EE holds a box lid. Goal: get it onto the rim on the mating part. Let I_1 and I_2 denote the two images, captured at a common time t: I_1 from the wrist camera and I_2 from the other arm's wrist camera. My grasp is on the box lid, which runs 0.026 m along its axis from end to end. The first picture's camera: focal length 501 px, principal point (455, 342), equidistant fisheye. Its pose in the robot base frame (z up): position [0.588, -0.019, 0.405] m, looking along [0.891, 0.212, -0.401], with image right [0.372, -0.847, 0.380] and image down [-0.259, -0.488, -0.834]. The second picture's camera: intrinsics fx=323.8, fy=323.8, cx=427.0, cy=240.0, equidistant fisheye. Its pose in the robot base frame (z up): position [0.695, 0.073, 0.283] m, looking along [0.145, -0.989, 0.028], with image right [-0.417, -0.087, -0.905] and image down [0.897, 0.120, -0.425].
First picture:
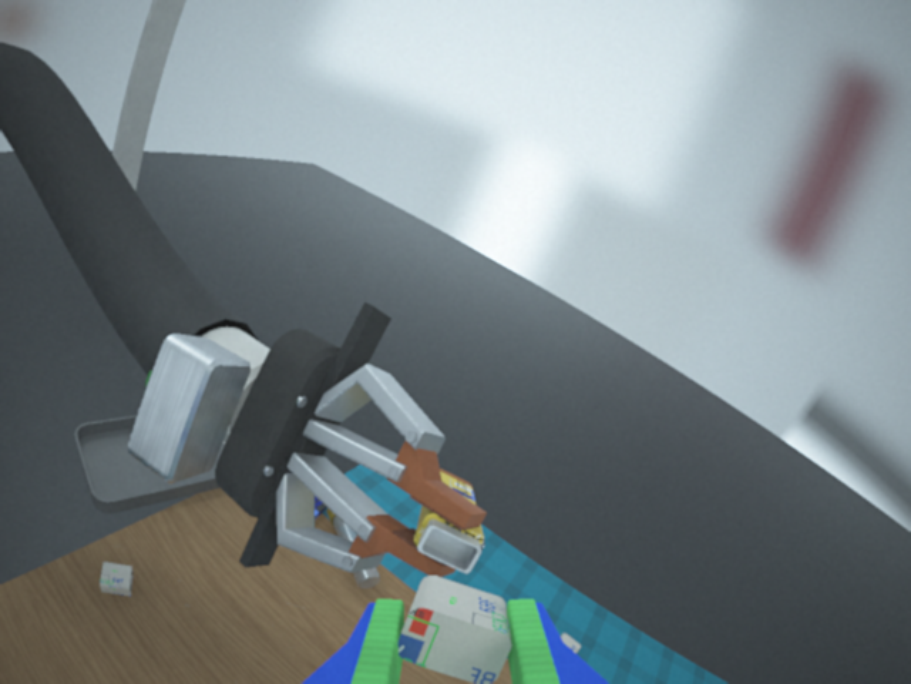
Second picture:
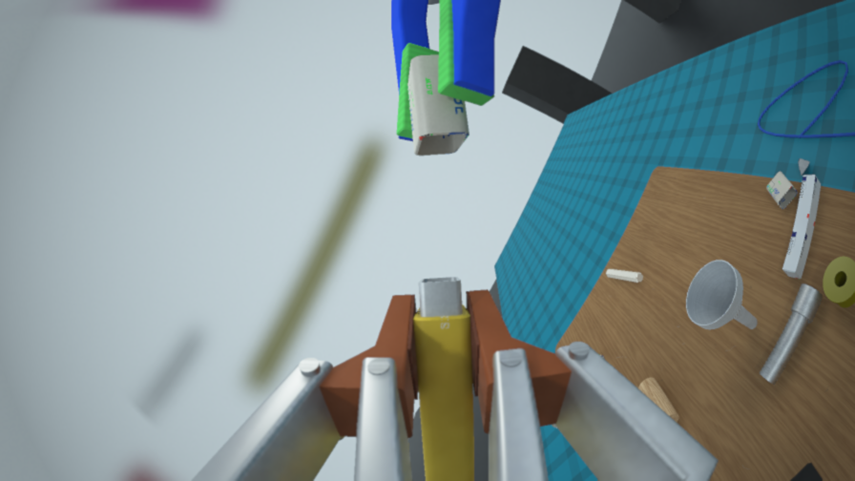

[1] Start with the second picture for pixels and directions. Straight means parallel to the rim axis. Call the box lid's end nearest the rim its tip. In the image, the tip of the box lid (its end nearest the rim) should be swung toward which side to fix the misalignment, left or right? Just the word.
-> left
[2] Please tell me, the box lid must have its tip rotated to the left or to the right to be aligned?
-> To the left.
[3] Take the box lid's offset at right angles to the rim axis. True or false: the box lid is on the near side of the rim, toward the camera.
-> False
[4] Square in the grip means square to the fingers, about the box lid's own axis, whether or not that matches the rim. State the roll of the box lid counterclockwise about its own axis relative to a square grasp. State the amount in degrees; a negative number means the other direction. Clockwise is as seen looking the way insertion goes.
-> -20
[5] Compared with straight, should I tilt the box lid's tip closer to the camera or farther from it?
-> Closer to the camera.
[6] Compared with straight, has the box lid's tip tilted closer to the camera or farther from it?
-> Farther from the camera.
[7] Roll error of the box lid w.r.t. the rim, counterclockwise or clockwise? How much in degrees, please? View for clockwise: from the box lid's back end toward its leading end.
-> counterclockwise, 8 degrees
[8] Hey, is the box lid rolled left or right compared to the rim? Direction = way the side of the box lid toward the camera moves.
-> right
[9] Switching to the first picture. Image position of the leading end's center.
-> (458, 609)
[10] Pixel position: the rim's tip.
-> (449, 549)
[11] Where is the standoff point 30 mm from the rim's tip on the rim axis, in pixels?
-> (450, 581)
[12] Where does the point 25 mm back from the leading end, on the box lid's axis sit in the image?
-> (453, 646)
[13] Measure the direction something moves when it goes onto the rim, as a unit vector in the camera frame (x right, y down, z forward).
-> [-0.01, 0.09, 1.00]
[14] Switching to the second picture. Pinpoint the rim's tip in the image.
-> (439, 279)
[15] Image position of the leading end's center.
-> (439, 145)
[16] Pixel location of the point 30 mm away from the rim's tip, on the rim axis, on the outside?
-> (433, 176)
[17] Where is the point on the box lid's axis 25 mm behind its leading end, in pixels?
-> (431, 75)
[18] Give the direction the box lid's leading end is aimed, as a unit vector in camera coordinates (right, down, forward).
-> [0.10, 0.99, 0.02]
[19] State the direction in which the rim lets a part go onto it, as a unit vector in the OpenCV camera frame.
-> [0.06, 1.00, -0.07]
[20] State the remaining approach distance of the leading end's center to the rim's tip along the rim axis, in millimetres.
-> 41.1 mm
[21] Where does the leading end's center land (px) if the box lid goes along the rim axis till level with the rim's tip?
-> (448, 278)
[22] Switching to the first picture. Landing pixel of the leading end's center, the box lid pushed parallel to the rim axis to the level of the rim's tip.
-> (456, 560)
